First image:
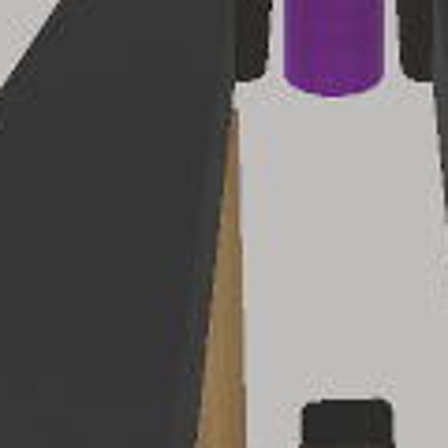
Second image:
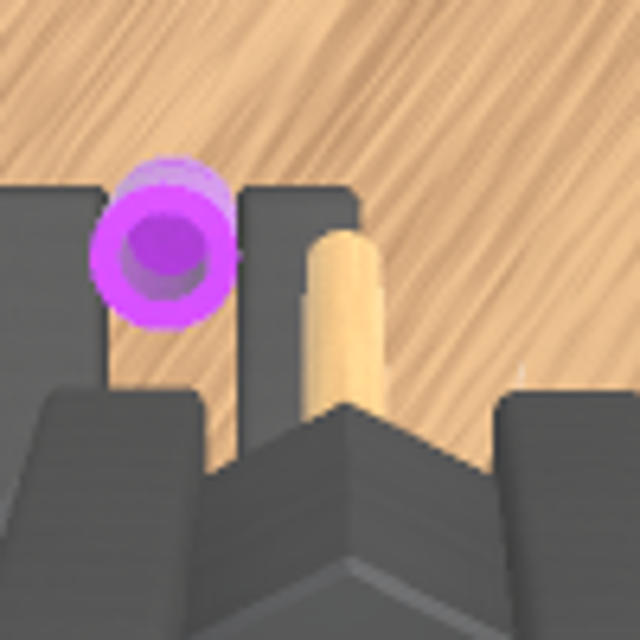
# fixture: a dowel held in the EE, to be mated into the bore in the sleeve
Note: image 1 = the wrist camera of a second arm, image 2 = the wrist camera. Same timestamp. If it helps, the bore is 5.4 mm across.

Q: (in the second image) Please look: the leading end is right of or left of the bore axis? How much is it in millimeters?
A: 11 mm right
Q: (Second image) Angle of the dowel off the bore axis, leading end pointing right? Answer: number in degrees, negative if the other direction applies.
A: 2
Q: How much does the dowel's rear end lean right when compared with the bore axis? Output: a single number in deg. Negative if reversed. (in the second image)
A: -2
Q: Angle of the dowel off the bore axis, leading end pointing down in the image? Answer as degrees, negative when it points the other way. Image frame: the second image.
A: -16
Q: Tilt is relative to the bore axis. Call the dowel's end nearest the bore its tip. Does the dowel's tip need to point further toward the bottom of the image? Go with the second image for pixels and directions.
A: Yes
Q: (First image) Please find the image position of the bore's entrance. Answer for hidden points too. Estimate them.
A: (333, 72)
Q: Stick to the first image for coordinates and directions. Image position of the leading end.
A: (213, 111)
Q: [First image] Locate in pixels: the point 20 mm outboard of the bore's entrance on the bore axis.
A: (333, 271)
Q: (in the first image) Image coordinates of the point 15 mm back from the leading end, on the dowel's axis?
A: (217, 282)
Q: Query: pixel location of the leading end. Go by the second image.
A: (343, 266)
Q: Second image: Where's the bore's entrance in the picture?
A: (164, 257)
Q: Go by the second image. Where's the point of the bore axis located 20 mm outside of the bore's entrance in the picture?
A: (155, 296)
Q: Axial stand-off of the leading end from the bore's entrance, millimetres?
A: 4 mm
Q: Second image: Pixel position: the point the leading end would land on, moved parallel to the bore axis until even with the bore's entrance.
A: (341, 259)
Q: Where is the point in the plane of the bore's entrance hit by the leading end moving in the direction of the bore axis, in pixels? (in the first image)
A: (212, 72)
